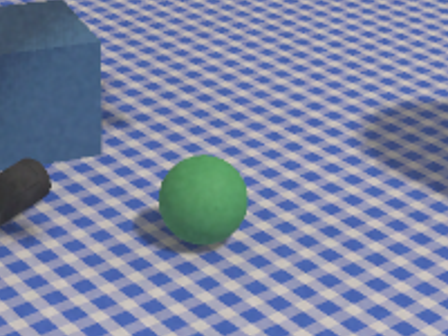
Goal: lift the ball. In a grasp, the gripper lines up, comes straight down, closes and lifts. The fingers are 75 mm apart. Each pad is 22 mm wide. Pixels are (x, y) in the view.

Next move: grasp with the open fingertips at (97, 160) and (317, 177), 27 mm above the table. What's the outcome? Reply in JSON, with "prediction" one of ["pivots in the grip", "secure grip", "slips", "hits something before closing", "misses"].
{"prediction": "slips"}
